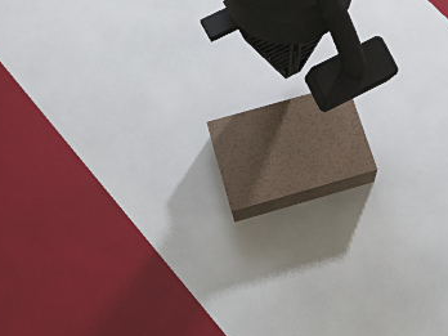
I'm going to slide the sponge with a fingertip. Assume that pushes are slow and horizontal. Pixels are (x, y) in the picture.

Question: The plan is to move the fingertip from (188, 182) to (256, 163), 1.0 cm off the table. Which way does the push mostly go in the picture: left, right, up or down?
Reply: right

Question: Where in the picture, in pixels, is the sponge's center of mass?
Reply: (291, 152)

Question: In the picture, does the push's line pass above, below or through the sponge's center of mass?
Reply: Through it

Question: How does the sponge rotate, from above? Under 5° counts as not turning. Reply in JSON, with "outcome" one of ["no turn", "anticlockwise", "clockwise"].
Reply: {"outcome": "no turn"}
